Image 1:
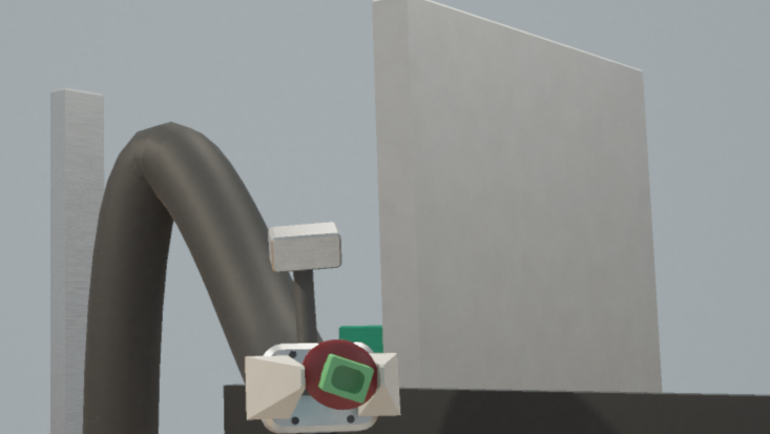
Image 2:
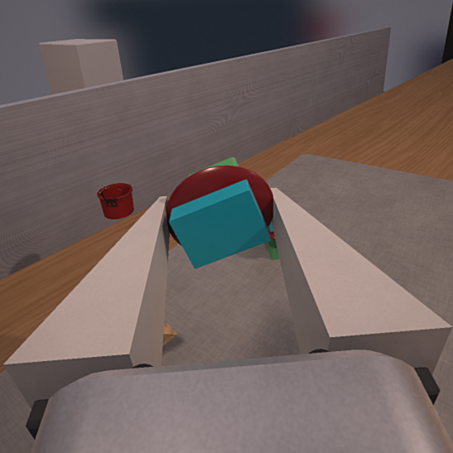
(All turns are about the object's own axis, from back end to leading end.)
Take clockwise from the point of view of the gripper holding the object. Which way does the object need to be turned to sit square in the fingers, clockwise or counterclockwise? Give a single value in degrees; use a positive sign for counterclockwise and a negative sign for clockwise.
-19.3

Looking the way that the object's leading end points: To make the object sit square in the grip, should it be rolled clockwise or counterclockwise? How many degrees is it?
Clockwise, 19.3°
